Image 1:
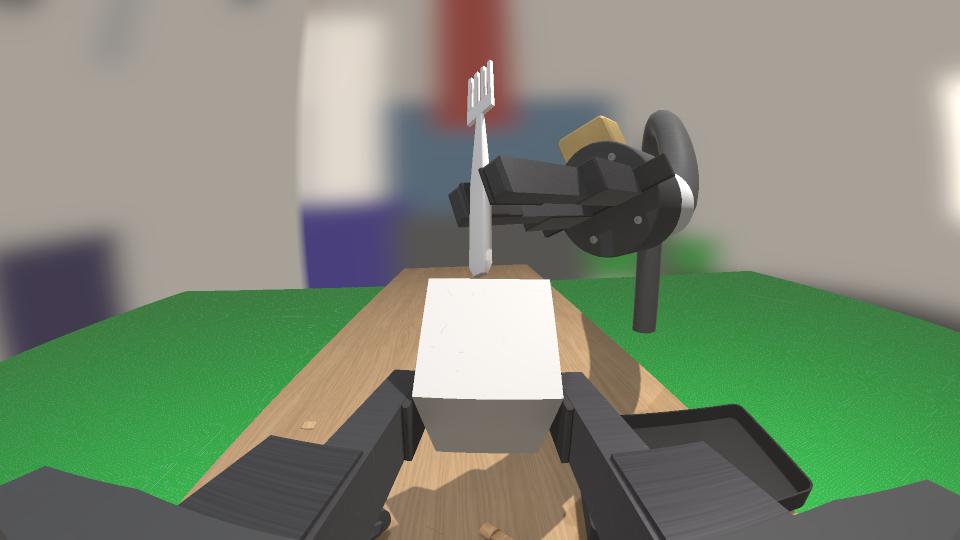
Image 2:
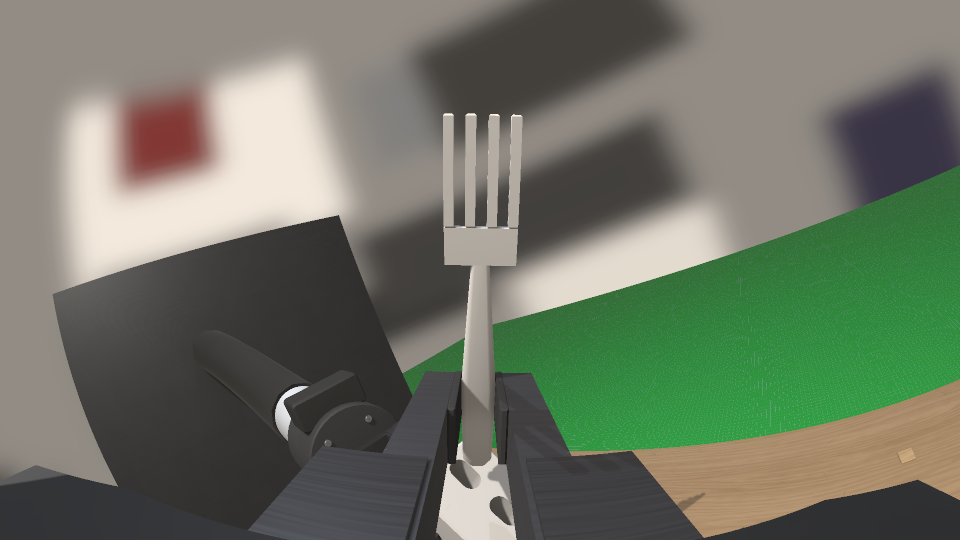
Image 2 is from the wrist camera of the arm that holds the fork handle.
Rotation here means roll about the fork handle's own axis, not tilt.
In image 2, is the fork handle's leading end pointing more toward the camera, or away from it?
Away
